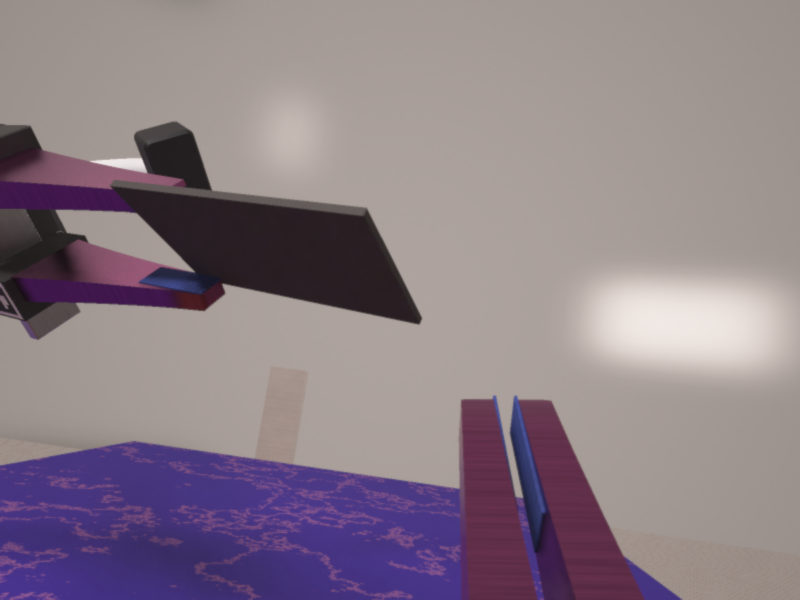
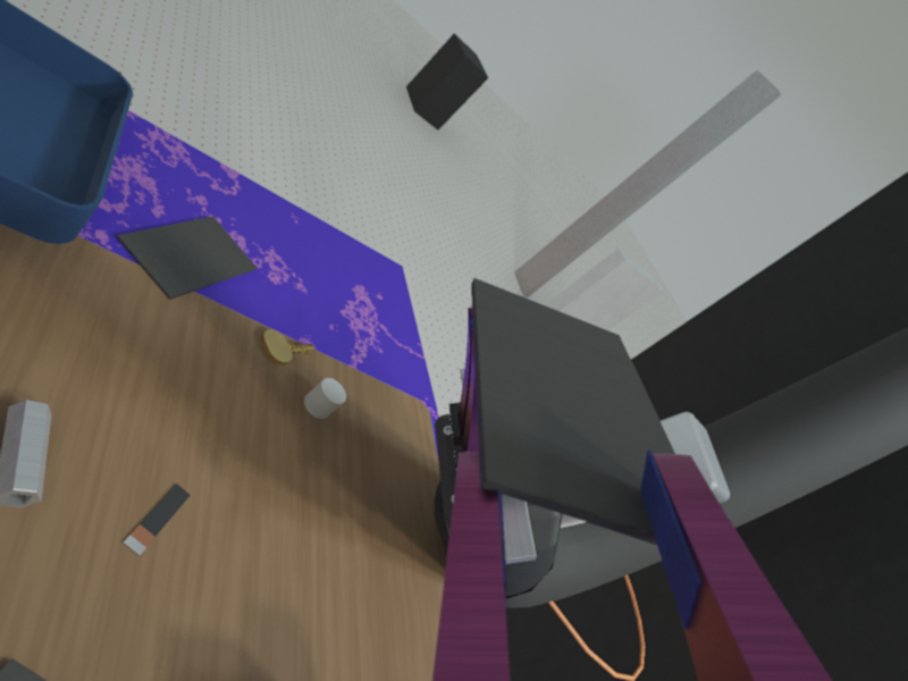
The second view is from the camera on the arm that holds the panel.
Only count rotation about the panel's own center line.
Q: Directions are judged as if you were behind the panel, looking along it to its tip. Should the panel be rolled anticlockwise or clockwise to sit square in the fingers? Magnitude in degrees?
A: Anticlockwise, 23.3 deg

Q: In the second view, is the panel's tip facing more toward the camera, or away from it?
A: Away

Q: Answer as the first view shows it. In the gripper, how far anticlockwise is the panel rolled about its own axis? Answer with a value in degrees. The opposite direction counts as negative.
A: +23.3
